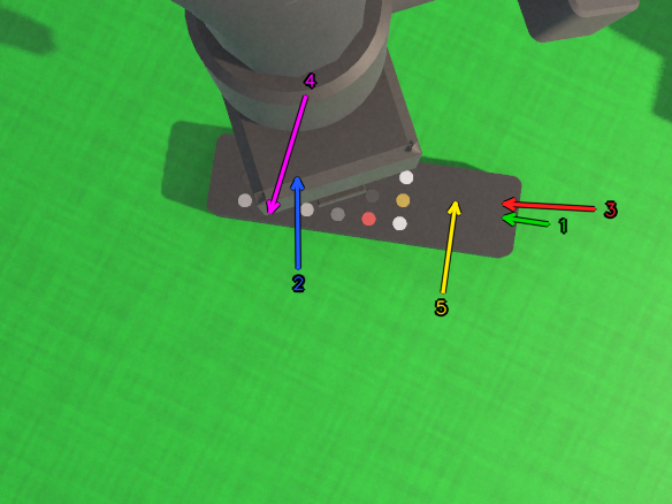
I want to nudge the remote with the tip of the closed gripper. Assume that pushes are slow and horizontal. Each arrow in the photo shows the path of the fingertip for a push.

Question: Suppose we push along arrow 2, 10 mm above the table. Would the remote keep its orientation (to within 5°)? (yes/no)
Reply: no
